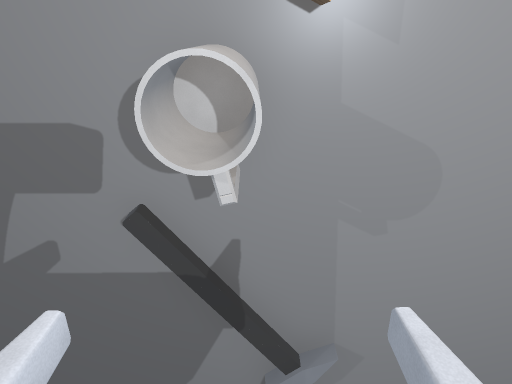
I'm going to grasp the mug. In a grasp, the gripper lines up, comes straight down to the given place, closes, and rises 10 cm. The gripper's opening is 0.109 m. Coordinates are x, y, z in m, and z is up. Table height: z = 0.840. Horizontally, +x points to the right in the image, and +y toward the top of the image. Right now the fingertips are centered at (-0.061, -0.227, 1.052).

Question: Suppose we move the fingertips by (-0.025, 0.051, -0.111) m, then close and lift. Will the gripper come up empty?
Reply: Yes.
